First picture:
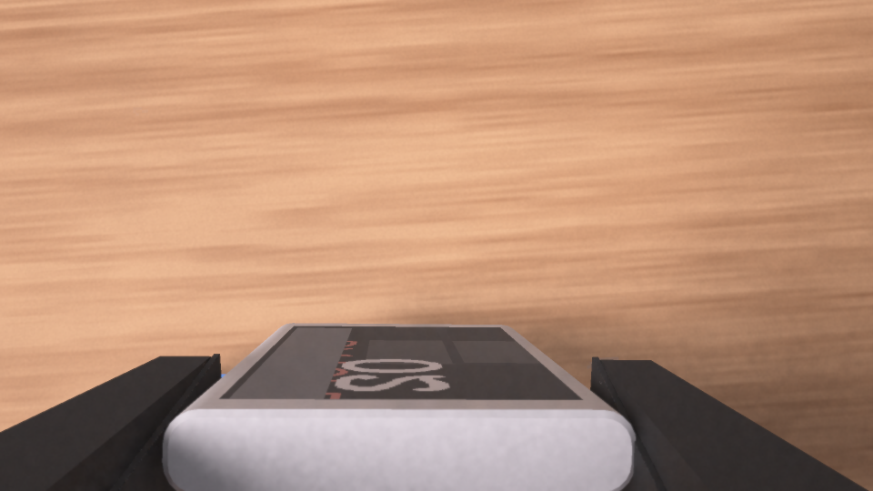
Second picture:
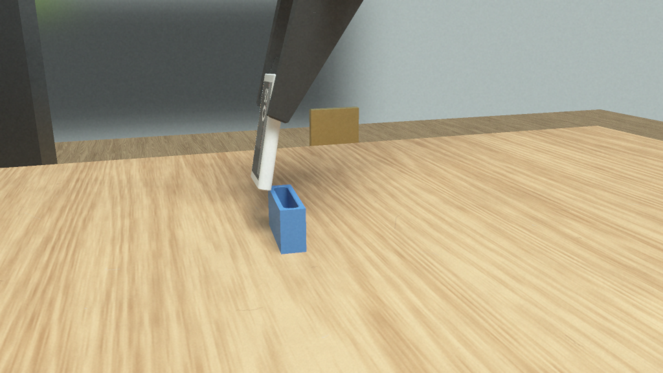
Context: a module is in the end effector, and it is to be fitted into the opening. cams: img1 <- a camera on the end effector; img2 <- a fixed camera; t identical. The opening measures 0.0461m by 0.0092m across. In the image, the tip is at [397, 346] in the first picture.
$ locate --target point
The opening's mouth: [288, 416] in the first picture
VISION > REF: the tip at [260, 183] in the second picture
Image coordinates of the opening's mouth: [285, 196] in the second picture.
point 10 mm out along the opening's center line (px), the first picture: [276, 419]
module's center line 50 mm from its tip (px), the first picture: [401, 406]
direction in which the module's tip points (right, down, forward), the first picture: [-0.06, -0.02, 1.00]
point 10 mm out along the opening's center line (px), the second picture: [285, 181]
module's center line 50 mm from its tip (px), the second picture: [271, 107]
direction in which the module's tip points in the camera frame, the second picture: [-0.16, 0.97, 0.16]
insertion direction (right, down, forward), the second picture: [0.00, 0.96, 0.28]
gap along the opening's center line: 3.6 mm
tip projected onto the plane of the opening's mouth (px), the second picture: [260, 188]
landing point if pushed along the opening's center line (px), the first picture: [398, 346]
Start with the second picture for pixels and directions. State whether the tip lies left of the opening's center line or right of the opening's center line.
left
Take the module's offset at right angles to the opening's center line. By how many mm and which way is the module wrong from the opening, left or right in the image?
15.8 mm left
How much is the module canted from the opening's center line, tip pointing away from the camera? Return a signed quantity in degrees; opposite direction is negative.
-6
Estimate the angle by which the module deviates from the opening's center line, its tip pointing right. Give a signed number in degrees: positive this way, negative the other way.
-10
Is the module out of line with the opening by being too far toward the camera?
No
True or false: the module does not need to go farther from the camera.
True
